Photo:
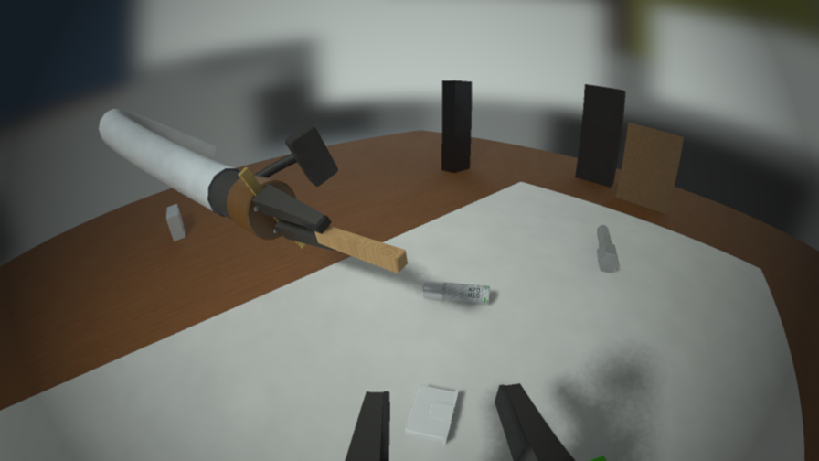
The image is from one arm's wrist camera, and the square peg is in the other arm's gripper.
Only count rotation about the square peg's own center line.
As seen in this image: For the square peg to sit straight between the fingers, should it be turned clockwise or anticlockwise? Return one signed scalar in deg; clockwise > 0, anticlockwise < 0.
-20.5

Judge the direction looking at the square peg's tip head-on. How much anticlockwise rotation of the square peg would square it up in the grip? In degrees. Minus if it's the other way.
20.5

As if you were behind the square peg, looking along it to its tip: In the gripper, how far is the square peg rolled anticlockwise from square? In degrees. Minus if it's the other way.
20.5

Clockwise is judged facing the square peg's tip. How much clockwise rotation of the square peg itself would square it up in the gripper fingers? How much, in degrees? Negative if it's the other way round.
-20.5
